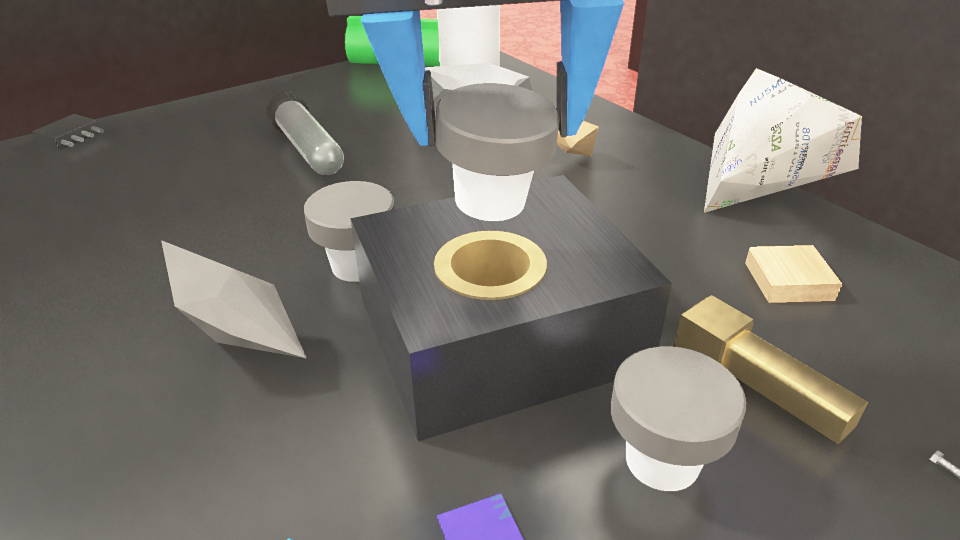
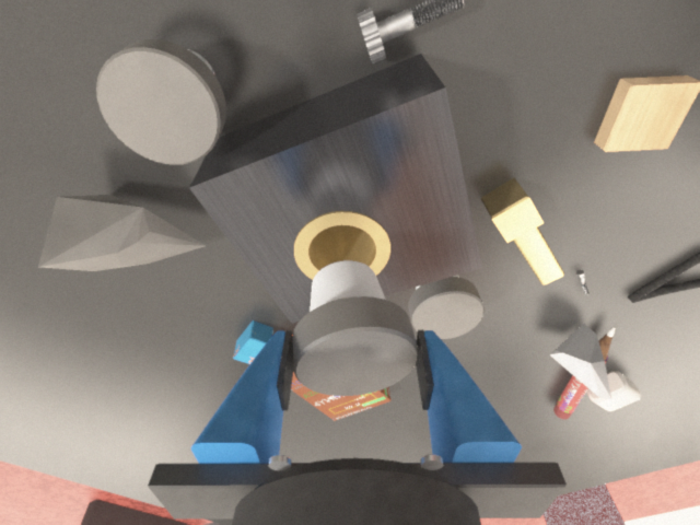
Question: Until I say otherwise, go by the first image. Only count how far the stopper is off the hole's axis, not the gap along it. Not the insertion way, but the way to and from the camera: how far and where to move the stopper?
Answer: 5 mm closer to the camera
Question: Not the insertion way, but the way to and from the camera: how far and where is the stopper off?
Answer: 5 mm too far from the camera
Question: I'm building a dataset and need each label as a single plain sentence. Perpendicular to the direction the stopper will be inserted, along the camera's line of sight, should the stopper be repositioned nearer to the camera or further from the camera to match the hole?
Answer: It should be repositioned nearer to the camera.
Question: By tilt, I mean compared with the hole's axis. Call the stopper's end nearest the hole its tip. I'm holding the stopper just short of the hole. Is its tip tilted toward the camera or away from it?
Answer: Away from the camera.
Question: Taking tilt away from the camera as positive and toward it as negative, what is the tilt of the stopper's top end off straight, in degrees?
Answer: -3°
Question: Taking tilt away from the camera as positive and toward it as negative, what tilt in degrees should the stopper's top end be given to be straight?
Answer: +3°
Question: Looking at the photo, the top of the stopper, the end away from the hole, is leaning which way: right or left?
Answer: right
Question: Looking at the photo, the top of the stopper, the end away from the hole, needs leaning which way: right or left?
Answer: left
